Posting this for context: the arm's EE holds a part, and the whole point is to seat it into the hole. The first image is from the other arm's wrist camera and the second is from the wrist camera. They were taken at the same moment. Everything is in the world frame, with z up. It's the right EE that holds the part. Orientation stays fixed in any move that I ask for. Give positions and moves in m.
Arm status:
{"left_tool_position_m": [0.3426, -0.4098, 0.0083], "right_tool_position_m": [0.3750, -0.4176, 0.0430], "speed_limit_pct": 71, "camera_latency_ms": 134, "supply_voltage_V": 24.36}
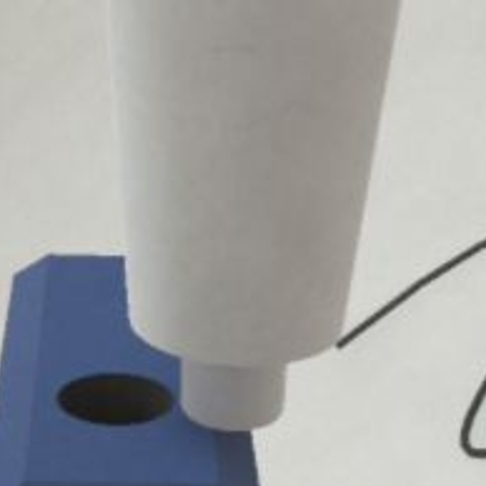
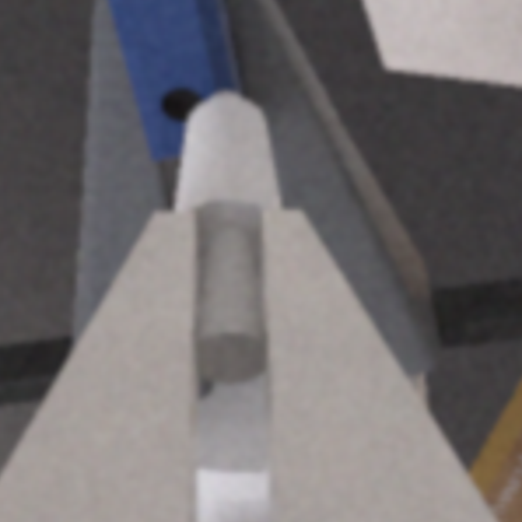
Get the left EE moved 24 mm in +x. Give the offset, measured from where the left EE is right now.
[0.0240, 0.0000, 0.0000]
